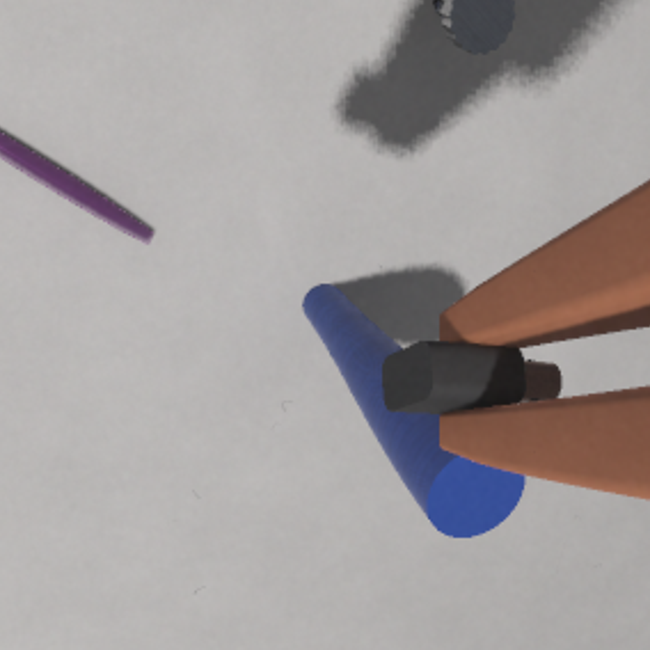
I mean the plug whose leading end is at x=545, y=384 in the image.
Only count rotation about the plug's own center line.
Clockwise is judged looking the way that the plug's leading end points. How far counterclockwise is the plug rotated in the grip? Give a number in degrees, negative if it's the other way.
+6
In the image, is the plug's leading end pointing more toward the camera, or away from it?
away
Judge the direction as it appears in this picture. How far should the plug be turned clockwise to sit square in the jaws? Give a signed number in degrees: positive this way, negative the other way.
+6
